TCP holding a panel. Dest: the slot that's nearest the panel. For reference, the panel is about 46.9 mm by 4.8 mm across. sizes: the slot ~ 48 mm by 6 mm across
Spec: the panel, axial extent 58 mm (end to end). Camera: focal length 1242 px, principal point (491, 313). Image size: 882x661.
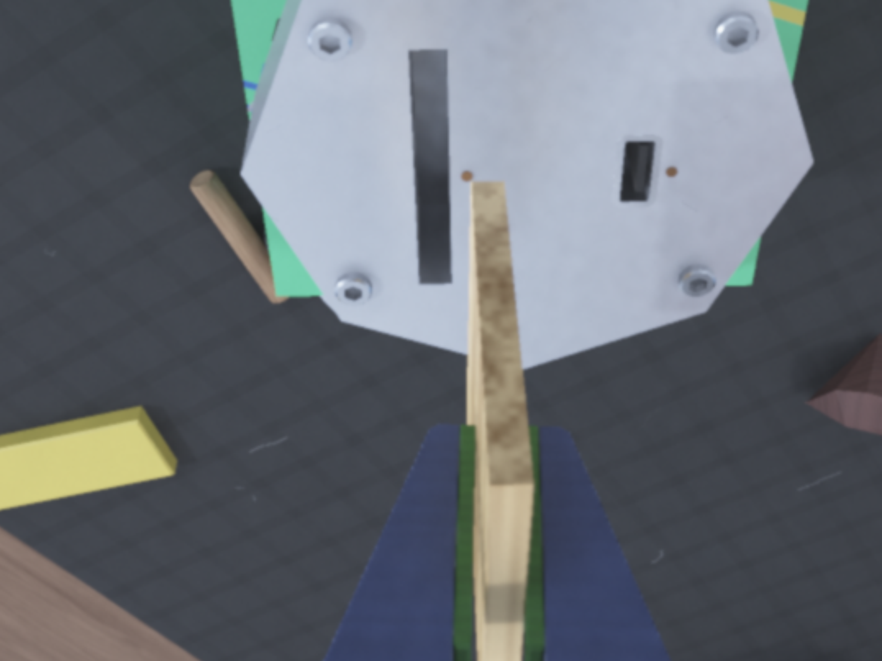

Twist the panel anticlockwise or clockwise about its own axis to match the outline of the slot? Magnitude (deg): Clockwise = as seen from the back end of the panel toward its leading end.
1° anticlockwise

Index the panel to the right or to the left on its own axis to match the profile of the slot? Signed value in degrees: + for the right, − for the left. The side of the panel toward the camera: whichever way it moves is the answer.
-1

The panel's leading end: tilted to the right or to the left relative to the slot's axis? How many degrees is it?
0°

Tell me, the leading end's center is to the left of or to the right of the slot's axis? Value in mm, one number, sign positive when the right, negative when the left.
7.6

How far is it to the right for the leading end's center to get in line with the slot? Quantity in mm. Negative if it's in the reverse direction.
-7.6

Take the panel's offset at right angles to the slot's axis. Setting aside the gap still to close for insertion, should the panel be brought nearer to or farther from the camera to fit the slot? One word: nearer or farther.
nearer

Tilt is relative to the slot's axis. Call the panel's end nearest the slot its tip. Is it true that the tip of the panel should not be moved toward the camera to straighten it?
No
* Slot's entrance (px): (431, 176)
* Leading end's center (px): (484, 305)
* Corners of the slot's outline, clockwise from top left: (408, 49), (447, 49), (452, 283), (418, 284)
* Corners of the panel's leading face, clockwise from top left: (470, 180), (504, 180), (495, 411), (466, 412)
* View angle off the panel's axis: 40°
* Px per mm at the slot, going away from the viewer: 4.9
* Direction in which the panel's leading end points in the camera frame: [-0.05, -0.65, 0.76]
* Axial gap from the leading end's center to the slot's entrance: 24.5 mm
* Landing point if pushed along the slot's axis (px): (478, 207)
